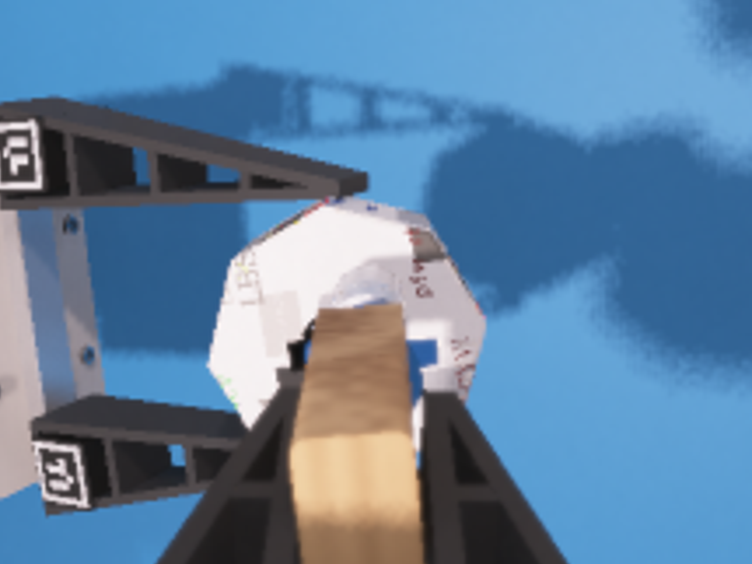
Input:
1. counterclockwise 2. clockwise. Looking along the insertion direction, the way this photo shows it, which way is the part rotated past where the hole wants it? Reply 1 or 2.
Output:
2

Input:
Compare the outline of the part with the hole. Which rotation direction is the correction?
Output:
Counterclockwise

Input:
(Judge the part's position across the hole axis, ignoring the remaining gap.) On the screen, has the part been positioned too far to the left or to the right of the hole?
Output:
It has been positioned too far to the right.

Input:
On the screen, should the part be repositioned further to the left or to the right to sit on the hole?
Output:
It should be repositioned further to the left.

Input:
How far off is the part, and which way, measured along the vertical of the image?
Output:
10.4 mm toward the top

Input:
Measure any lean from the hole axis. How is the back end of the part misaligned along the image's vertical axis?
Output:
Tilted down

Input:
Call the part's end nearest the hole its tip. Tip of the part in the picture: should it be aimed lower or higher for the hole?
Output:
lower

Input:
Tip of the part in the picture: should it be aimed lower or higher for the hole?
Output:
lower
